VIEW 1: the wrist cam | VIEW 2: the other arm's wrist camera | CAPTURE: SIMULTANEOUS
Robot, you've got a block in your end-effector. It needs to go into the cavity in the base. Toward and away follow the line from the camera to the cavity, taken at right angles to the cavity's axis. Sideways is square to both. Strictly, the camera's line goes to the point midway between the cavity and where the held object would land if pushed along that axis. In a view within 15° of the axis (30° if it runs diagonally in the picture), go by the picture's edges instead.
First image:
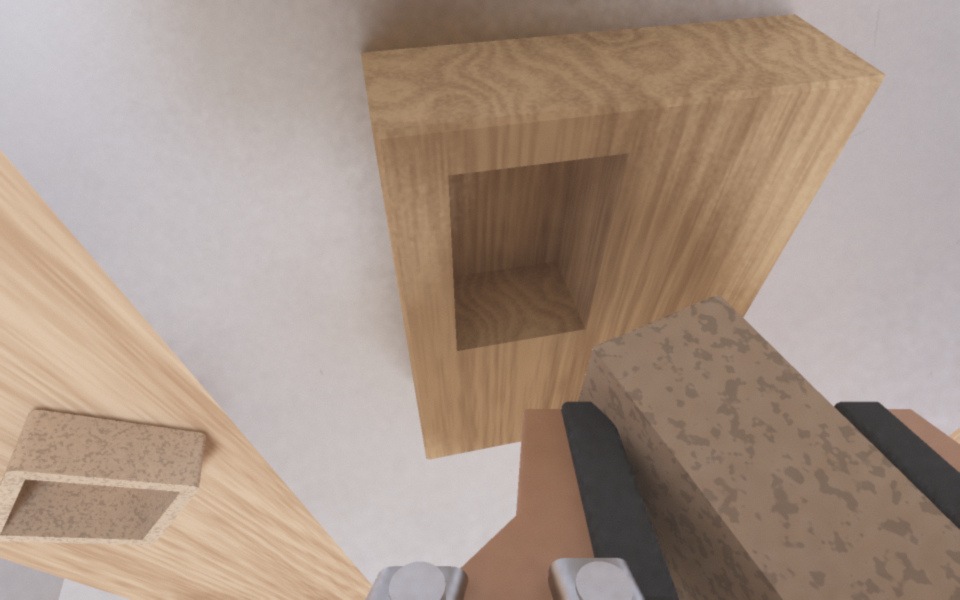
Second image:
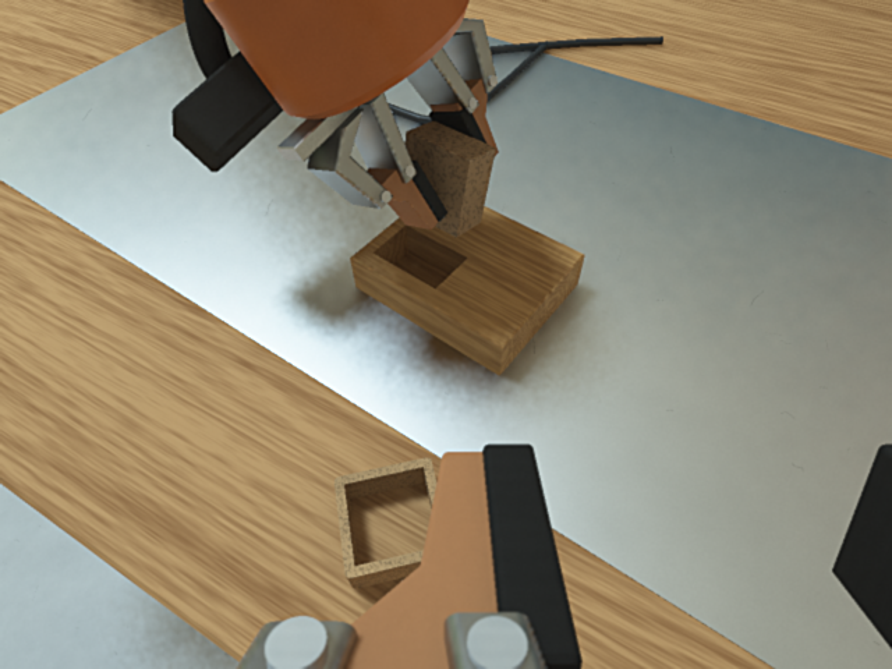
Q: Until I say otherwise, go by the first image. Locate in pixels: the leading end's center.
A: (628, 389)
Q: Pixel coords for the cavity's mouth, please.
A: (530, 267)
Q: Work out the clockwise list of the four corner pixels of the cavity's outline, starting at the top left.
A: (448, 175), (628, 153), (585, 329), (456, 351)
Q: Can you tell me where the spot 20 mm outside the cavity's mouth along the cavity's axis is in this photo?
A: (568, 366)
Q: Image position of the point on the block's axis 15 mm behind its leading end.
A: (696, 478)
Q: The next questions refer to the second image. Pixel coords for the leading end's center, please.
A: (439, 215)
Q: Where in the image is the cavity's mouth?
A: (420, 255)
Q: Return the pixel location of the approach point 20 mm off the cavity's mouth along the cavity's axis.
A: (417, 224)
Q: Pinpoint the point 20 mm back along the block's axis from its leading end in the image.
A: (445, 175)
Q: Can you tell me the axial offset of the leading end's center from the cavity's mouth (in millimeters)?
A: 22.1
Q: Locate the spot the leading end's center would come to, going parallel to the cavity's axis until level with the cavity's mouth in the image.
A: (440, 249)
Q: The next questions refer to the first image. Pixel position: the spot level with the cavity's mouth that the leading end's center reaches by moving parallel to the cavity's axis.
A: (579, 282)
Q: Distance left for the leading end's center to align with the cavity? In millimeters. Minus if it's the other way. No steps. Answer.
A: +6.6
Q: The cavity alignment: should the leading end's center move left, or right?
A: left
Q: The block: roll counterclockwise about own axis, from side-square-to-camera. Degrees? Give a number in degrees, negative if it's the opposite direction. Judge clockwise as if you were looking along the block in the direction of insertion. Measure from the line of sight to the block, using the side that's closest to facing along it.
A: -29
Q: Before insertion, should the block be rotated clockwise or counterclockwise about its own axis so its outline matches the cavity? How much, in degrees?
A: 0 degrees
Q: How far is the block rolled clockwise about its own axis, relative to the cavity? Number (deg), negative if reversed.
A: 0
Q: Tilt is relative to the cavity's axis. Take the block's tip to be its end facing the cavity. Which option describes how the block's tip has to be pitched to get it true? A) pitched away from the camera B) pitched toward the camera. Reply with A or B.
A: A
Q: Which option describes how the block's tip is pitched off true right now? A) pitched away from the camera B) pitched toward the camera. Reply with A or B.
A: B
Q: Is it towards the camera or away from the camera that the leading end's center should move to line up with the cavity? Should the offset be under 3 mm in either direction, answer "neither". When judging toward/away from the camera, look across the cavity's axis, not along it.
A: towards
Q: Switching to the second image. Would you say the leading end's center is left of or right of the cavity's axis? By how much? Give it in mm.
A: 10.5 mm right
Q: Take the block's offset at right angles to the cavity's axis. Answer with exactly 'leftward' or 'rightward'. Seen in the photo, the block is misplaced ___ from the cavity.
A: rightward
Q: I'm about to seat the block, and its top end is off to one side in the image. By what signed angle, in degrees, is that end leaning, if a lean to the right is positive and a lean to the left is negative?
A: 9°
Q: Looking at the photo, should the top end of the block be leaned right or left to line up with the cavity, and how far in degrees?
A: Left, 9°
